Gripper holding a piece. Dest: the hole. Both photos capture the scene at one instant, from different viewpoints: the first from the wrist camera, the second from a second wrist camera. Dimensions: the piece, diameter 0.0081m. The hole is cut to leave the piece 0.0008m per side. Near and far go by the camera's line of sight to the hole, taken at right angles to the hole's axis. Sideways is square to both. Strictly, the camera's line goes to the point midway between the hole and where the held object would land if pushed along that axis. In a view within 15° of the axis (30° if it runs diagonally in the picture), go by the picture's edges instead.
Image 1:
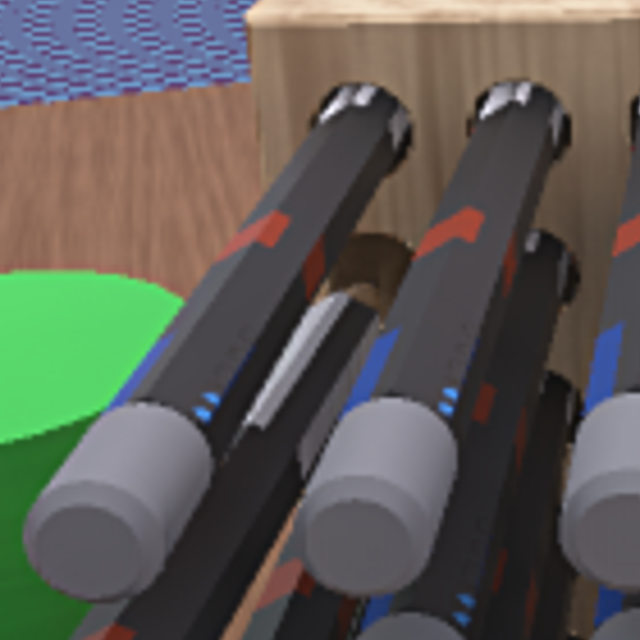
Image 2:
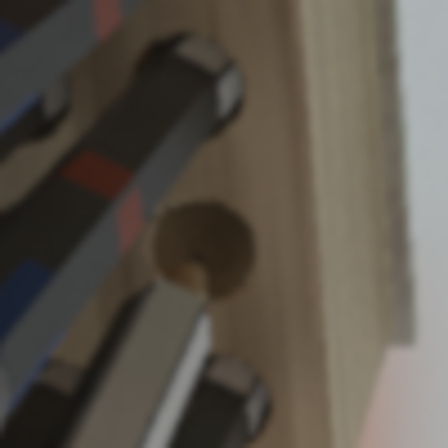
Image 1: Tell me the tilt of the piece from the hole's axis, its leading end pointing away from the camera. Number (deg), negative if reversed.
+3

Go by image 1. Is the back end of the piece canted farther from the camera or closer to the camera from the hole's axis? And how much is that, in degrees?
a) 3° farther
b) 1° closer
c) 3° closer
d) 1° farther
c
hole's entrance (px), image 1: [374, 278]
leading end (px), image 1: [373, 283]
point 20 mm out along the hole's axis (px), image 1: [330, 365]
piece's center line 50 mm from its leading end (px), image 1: [228, 511]
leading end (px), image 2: [197, 258]
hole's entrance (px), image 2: [202, 250]
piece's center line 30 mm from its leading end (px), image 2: [120, 414]
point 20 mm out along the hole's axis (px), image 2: [152, 333]
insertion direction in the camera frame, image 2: [-0.02, -0.33, 0.95]
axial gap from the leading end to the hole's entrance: 1.6 mm
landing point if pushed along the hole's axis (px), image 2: [200, 252]
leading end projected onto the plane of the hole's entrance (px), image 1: [376, 277]

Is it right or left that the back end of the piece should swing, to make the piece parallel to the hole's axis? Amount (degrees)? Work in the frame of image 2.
left, 2°

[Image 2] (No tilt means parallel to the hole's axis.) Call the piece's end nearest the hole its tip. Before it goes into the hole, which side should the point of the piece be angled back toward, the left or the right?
It should be angled back toward the right.
